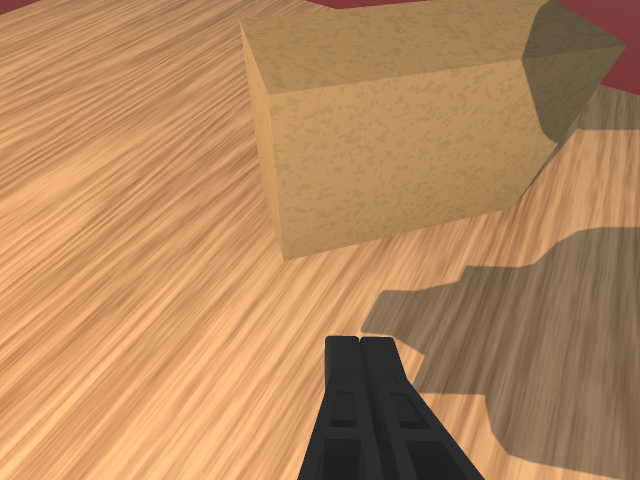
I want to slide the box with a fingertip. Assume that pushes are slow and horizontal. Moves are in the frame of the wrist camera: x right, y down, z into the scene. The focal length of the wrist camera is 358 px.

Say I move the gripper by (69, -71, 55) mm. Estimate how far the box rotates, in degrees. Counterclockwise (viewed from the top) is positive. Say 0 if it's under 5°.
19

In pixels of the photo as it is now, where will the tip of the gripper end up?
(497, 154)

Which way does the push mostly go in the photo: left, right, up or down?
up

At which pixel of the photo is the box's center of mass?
(404, 132)

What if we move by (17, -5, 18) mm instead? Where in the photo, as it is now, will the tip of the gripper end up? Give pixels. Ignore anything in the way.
(402, 319)
